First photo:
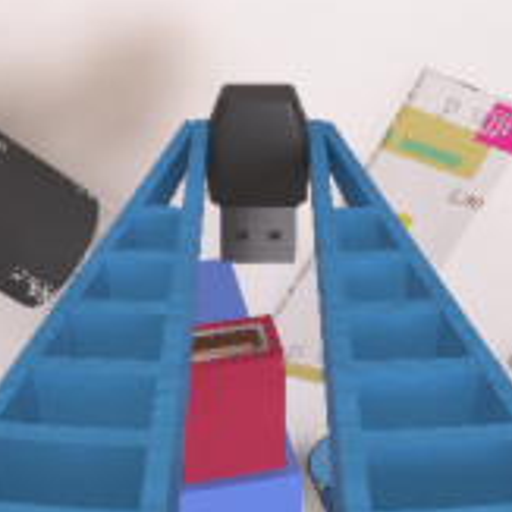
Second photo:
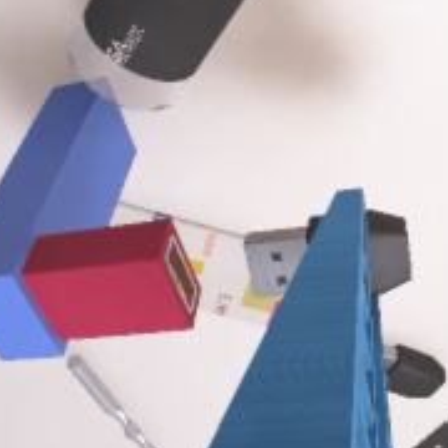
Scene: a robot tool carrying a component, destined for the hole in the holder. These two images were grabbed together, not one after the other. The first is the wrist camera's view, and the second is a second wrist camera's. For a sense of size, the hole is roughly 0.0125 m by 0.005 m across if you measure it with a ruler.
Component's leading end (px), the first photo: (258, 256)
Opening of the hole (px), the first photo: (221, 343)
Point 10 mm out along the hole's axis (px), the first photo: (218, 295)
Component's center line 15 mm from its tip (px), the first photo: (258, 177)
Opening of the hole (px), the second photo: (181, 275)
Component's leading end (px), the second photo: (250, 265)
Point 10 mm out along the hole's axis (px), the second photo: (235, 269)
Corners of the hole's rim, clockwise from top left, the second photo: (172, 239), (194, 289), (190, 309), (167, 259)
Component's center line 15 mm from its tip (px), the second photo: (329, 257)
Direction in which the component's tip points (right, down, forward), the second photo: [-0.99, 0.11, 0.06]
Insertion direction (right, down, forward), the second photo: [-0.99, 0.12, 0.10]
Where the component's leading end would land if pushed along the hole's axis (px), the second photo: (203, 270)
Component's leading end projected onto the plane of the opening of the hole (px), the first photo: (259, 300)

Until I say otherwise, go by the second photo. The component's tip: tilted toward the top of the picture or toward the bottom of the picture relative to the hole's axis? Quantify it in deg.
Up, 0.5°

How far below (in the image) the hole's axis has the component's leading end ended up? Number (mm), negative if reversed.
-0.3

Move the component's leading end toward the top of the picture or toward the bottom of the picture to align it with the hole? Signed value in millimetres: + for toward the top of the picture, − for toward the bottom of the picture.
-0.3

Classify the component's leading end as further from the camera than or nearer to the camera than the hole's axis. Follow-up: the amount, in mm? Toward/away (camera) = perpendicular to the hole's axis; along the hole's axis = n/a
Further, 12.1 mm

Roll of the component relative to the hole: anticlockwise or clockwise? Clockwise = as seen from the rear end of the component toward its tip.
Clockwise
